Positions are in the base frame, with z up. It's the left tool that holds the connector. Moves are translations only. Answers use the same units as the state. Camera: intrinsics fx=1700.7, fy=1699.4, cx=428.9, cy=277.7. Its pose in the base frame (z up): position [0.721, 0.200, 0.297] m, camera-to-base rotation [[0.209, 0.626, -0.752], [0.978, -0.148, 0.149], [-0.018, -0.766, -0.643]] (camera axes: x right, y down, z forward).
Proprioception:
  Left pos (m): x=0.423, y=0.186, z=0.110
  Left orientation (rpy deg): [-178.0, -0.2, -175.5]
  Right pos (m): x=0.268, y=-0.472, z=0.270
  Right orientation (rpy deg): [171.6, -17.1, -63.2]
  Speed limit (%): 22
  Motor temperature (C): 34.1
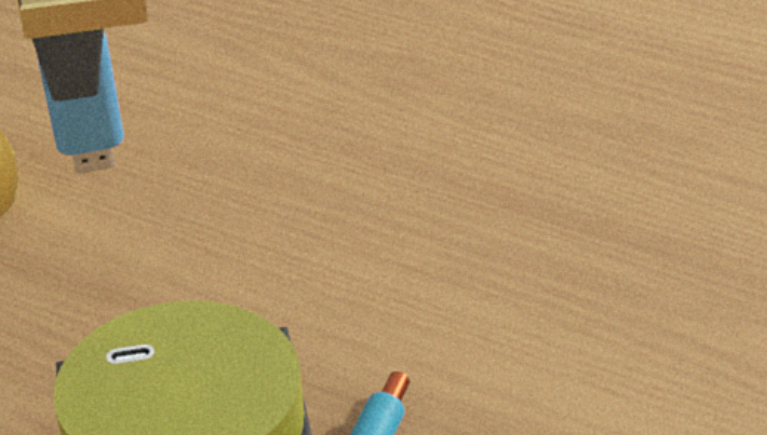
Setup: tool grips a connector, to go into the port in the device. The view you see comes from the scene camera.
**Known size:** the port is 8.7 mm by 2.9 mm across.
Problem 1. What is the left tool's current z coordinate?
0.110 m
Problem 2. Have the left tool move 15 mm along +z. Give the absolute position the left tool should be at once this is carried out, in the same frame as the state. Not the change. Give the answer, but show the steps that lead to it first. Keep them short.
Now at x=0.423, y=0.186, z=0.110
Move by x=0.000, y=0.000, z=0.015
x: 0.423 + 0.000 = 0.423
y: 0.186 + 0.000 = 0.186
z: 0.110 + 0.015 = 0.125
So: x=0.423, y=0.186, z=0.125
